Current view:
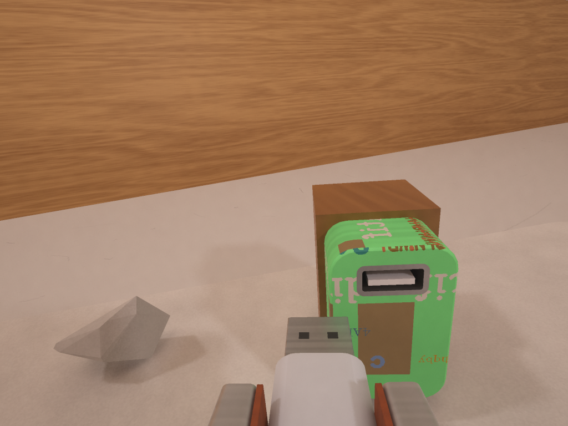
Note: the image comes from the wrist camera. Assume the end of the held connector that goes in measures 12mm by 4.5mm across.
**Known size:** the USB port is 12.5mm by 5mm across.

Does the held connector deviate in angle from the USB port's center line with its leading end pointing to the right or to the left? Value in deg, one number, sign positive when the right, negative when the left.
1

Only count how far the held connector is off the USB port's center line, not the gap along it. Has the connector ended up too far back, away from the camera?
Yes

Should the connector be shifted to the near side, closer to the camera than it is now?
Yes

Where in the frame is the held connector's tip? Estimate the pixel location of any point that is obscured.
[318, 325]

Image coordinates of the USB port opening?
[392, 280]

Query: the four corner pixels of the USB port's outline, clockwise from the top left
[362, 270], [424, 268], [422, 289], [362, 291]

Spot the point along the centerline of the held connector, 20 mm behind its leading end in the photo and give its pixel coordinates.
[321, 414]

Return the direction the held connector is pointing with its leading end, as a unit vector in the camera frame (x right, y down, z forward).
[0.08, -0.34, 0.94]

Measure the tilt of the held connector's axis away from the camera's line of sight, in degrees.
38 degrees

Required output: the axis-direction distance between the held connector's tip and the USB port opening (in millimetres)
5.4 mm

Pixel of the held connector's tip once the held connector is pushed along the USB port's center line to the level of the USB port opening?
[317, 309]
